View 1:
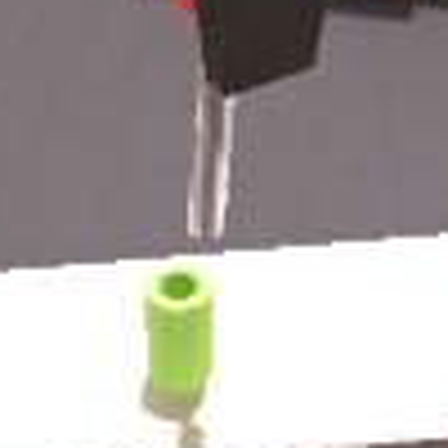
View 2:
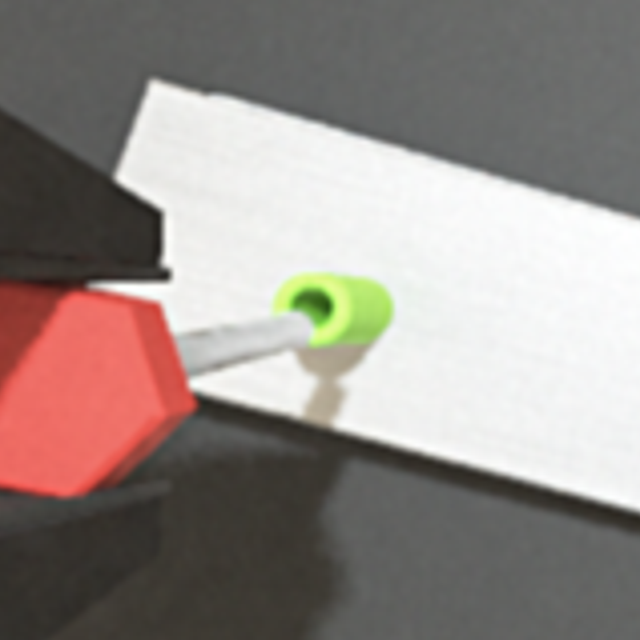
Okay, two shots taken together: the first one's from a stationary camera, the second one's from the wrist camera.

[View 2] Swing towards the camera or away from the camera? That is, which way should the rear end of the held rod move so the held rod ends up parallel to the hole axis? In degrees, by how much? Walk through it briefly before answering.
Leading end at [293, 330]
30 mm back along its center line: [144, 365]
If it were straight, that would be at [130, 330]
The difference has a component of 15.1 px towards the camera
At about 13.84 px/mm, that's 15.1 / 13.84 = 1.1 mm
Its rear end leans asin(1.1 / 30) = 2° that way, so its leading end points away from the camera
Answer: Away, 2°
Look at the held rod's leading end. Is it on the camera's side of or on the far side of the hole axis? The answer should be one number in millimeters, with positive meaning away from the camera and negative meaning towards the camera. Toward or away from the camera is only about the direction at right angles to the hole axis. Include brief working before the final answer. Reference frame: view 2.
View 2: leading end at [293, 330], hole at [309, 308]
View 1: leading end at [204, 230], hole at [178, 283]
Let g be the gap along the axis, d the offset away from view 2's camera, and s the offset downward in view 2
s ≈ 2.4 mm
In view 2 it looks 1.2 mm out along the axis: 0.36 g + 0.93 d - 0.02 s = 1.2
In view 1 it looks 5.9 mm out along the axis: 0.72 g - 0.25 d - 0.65 s = 5.9
Solving: g = 9.5 mm, d = -2.4 mm
Answer: -2.4
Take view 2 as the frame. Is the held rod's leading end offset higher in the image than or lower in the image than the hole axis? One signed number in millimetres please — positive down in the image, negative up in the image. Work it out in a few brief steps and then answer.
Leading end at [293, 330], hole at [309, 308]
Gap along the axis ≈ 9.5 mm
Pushed straight in, it lands at [331, 330]
Its miss has a component of 21.8 px down in the image
Scale that way ≈ 9.23 px/mm
Offset = 21.8 / 9.23 = 2.4 mm
Answer: +2.4
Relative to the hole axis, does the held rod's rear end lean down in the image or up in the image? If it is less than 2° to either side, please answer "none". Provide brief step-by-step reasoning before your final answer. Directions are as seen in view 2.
Leading end at [293, 330]
30 mm back along its center line: [144, 365]
If it were straight, that would be at [130, 330]
The difference has a component of 34.8 px down in the image
At about 12.67 px/mm, that's 34.8 / 12.67 = 2.7 mm
Its rear end leans asin(2.7 / 30) = 5° that way, so its leading end points up in the image
Answer: Down
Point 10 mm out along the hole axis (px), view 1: [177, 219]
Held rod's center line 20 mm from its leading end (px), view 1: [215, 105]
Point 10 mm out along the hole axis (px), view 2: [268, 306]
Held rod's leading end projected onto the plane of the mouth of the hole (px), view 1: [205, 291]
